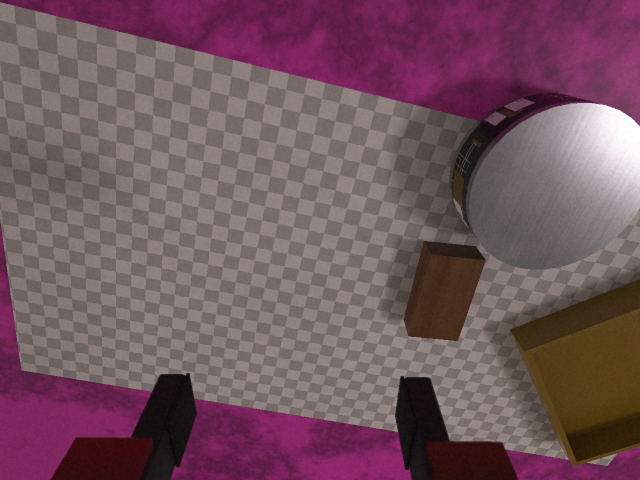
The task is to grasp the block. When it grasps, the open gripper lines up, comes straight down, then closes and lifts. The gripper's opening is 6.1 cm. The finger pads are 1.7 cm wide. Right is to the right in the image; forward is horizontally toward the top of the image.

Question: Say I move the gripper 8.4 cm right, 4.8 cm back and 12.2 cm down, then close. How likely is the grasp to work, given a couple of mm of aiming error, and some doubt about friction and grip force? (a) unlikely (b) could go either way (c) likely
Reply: c

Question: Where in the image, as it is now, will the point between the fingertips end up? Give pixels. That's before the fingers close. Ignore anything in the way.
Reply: [444, 294]

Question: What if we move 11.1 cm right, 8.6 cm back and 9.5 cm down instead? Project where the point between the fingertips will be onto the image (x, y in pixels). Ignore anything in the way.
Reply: [493, 372]

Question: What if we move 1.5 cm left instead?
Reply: [244, 394]

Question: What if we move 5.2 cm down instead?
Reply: [302, 295]

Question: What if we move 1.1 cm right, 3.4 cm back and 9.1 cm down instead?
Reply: [327, 305]

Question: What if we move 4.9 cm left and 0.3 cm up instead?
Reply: [125, 403]

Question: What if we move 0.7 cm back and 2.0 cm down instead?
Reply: [299, 364]

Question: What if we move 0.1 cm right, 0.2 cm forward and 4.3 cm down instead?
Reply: [304, 303]
